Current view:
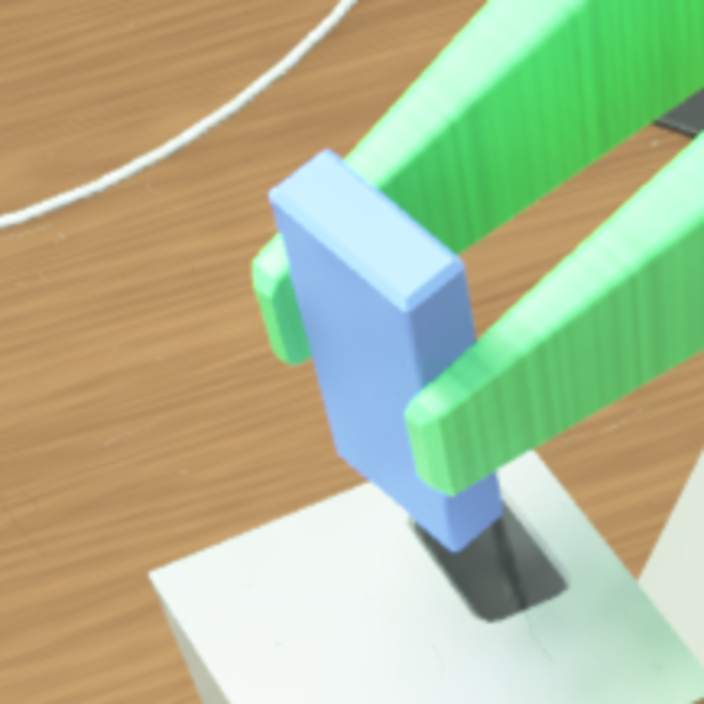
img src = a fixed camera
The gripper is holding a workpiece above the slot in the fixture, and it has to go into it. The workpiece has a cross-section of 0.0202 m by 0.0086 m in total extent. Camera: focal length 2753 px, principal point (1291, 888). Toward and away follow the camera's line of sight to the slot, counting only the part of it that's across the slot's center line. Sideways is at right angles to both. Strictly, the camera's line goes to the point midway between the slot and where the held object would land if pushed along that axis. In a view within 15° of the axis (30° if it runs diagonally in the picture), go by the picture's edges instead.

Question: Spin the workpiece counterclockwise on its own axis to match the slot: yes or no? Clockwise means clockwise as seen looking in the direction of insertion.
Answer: no
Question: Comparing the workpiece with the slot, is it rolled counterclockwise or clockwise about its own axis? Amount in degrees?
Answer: 17° counterclockwise
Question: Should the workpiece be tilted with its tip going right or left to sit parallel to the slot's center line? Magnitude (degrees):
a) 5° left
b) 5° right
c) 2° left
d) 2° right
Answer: d
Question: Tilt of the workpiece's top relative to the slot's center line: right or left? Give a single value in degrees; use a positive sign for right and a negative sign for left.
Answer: 2
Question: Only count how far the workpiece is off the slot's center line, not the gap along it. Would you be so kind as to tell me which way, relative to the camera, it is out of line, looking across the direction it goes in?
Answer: Toward the camera
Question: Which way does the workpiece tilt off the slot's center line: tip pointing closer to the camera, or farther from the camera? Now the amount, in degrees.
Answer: 19° farther
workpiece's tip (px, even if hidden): (421, 484)
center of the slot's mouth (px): (488, 549)
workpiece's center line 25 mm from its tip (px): (398, 377)
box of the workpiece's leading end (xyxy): [345, 420, 497, 549]
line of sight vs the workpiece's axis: 30°
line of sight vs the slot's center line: 47°
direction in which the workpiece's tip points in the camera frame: [-0.18, 0.36, 0.91]
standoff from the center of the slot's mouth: 14 mm
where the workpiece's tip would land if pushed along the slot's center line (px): (446, 566)
